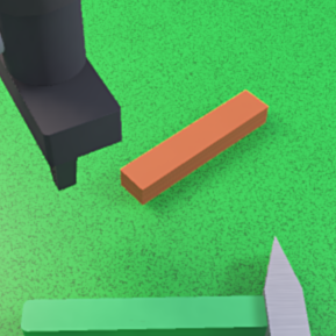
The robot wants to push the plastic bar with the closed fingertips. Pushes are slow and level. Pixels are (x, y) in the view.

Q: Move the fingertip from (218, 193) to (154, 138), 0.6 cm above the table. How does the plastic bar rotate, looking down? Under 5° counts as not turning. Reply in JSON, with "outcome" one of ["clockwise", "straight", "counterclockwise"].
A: {"outcome": "clockwise"}
